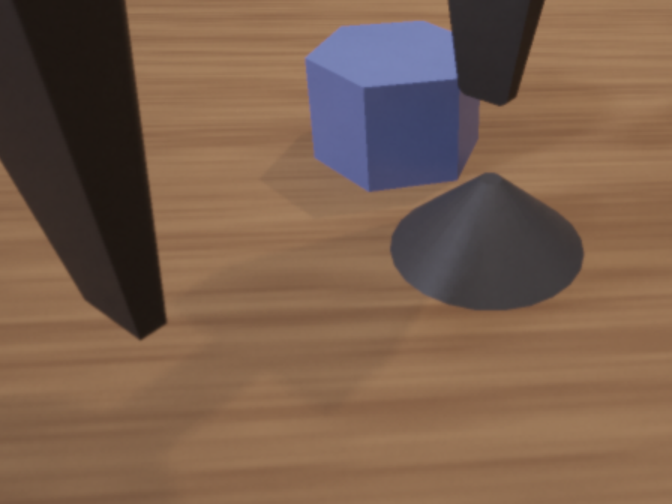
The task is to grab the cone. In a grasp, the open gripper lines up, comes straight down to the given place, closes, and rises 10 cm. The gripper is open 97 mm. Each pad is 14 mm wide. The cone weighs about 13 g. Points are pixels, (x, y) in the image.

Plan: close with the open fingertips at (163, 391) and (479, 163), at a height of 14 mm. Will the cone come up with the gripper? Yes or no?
No
